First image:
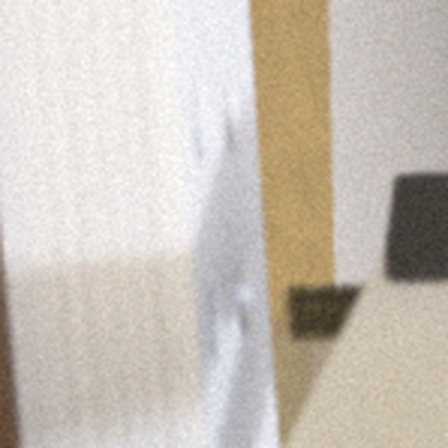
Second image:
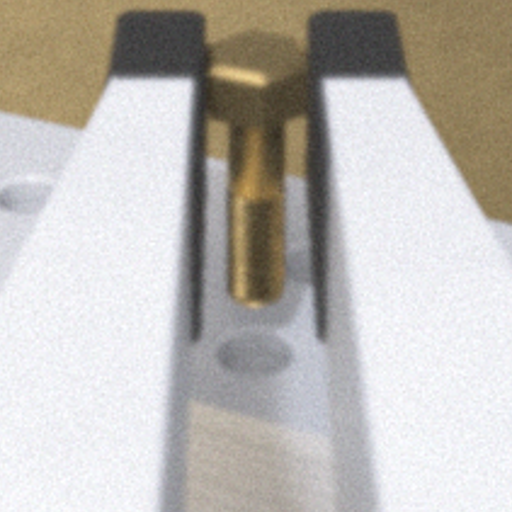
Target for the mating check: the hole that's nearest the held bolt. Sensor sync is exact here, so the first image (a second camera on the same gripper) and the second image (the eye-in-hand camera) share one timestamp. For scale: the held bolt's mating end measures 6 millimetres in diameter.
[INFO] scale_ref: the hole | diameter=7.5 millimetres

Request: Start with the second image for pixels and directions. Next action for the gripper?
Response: It's lined up and straight, so push it straight in.
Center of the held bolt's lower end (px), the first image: (288, 313)
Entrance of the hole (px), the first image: (215, 318)
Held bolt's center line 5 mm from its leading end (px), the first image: (342, 312)
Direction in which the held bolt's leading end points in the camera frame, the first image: [-1.00, 0.03, -0.03]
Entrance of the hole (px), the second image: (255, 350)
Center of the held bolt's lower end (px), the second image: (255, 290)
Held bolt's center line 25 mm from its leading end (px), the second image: (256, 65)
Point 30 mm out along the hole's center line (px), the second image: (255, 83)
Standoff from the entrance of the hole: 6.7 mm
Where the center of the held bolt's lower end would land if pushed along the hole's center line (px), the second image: (255, 347)
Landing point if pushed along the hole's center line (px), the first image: (215, 316)
